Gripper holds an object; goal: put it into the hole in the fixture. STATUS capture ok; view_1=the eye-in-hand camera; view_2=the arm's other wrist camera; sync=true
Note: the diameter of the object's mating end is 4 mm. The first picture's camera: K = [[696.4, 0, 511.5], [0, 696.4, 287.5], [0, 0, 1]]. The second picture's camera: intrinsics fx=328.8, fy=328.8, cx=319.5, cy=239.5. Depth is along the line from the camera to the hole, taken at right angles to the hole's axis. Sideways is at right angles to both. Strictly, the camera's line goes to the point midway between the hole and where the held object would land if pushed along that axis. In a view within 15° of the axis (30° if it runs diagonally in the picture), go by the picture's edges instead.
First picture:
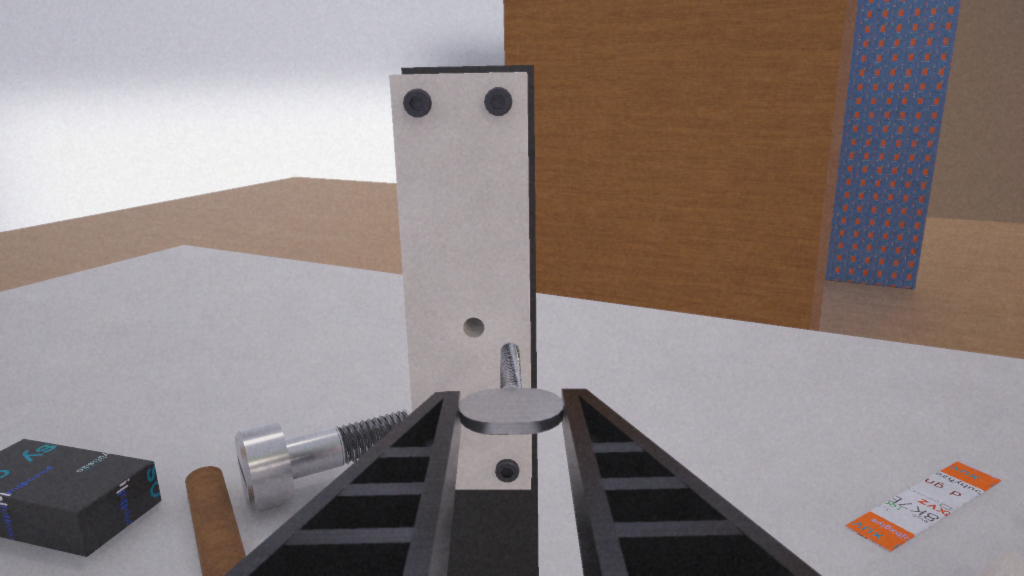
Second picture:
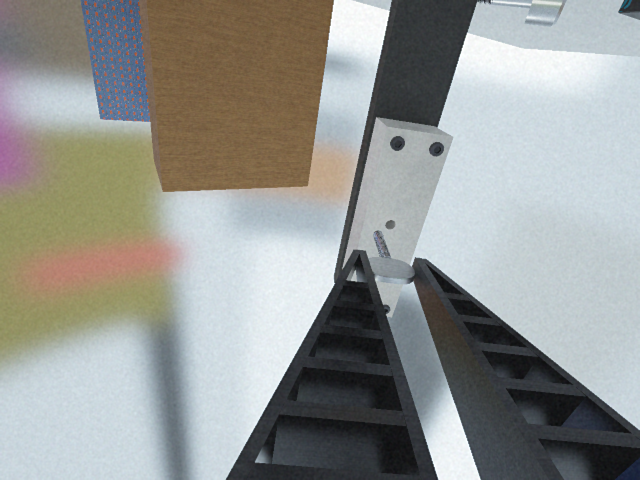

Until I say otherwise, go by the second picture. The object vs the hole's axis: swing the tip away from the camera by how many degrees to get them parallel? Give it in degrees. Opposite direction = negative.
-1.7
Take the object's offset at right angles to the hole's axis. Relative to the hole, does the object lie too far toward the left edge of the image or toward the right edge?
It lies too far toward the left edge.
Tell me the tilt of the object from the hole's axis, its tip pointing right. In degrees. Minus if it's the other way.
2.0
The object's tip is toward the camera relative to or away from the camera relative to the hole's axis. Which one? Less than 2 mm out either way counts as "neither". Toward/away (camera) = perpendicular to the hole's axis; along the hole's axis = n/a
Toward
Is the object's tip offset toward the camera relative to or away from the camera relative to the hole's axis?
Toward
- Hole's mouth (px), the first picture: (473, 327)
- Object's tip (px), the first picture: (510, 350)
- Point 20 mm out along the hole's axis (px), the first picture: (464, 364)
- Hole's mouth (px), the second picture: (390, 224)
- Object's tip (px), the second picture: (377, 234)
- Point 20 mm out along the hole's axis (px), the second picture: (402, 247)
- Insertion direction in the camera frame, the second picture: [-0.04, -0.49, 0.87]
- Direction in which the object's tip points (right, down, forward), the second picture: [0.00, -0.48, 0.88]
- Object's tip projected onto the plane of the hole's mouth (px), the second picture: (372, 221)
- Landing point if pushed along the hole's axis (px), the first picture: (512, 330)
